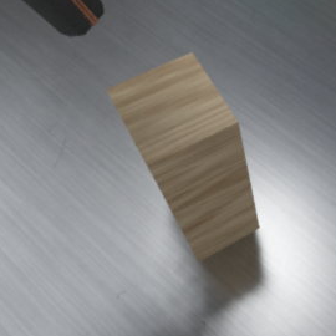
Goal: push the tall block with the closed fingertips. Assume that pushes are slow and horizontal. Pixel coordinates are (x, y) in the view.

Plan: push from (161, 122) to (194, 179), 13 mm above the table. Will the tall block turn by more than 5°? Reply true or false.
false
